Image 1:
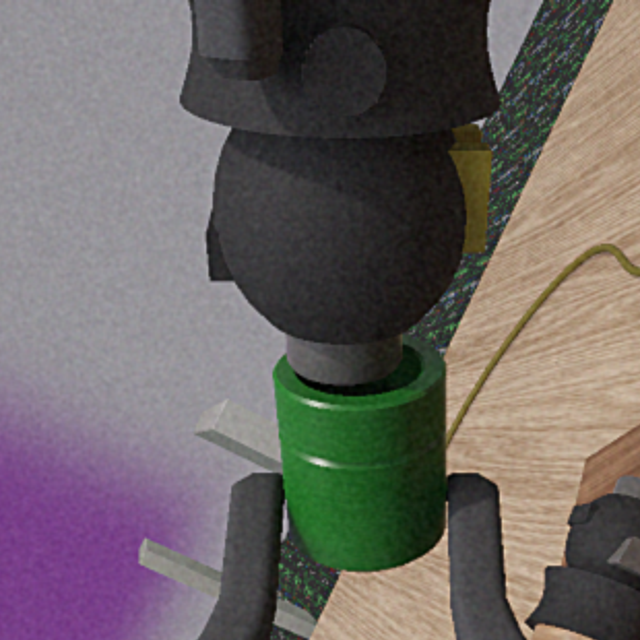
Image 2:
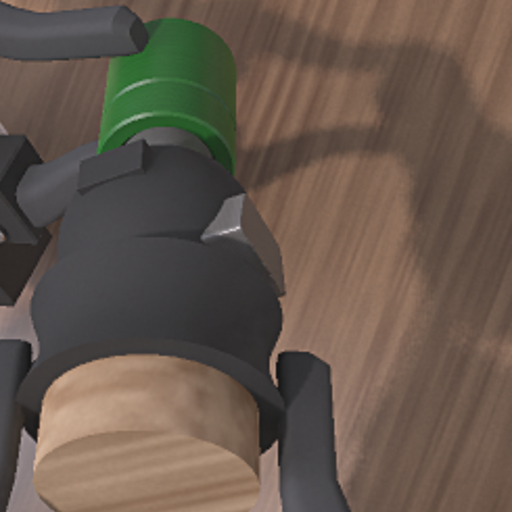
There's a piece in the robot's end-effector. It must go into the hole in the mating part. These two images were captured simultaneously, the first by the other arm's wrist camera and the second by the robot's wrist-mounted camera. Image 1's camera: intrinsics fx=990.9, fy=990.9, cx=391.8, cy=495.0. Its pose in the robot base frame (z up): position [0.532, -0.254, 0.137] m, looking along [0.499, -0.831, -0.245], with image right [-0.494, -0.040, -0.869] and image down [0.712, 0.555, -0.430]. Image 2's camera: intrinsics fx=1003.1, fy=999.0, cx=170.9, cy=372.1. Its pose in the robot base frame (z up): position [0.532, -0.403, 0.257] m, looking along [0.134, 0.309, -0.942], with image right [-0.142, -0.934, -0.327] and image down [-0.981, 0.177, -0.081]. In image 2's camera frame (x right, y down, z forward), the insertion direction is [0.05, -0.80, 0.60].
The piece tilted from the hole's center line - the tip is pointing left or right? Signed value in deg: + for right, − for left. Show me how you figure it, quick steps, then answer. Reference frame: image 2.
Tip at [166, 160]
50 mm back along its center line: [148, 453]
If it were straight, that would be at [144, 444]
The difference has a component of 4.2 px right
At about 8.42 px/mm, that's 4.2 / 8.42 = 0.5 mm
Its tail end leans asin(0.5 / 50) = 1° that way, so its tip points left
Answer: -1

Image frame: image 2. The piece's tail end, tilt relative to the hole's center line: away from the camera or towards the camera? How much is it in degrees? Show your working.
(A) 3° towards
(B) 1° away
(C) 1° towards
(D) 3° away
If it were straight, the piece would be seen about 41° from end-on
It's seen about 44° from end-on
Its tail end leans 44 - 41 = 3° away from the camera, so its tip points towards the camera
Answer: D

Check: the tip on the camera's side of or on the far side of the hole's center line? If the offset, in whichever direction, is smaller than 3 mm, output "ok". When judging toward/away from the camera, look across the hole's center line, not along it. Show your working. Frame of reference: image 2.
Image 2: tip at [166, 160], hole at [165, 169]
Image 1: tip at [344, 359], hole at [359, 365]
Let g be the gap along the axis, d the offset away from image 2's camera, and s the offset to the right in image 2
s ≈ 0.0 mm
In image 2 it looks -1.3 mm out along the axis: 0.66 g + 0.75 d = -1.3
In image 1 it looks 0.8 mm out along the axis: 0.9 g - 0.22 d + 0.38 s = 0.8
Solving: g = 0.4 mm, d = -2.1 mm
Answer: ok
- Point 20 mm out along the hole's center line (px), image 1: [351, 199]
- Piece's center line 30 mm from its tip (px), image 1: [341, 96]
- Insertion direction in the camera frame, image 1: [0.03, 0.83, 0.55]
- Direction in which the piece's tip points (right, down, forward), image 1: [-0.02, 0.83, 0.56]
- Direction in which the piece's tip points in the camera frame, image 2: [0.04, -0.82, 0.57]
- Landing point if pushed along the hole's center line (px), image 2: [166, 158]
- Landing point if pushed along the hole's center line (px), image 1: [344, 362]
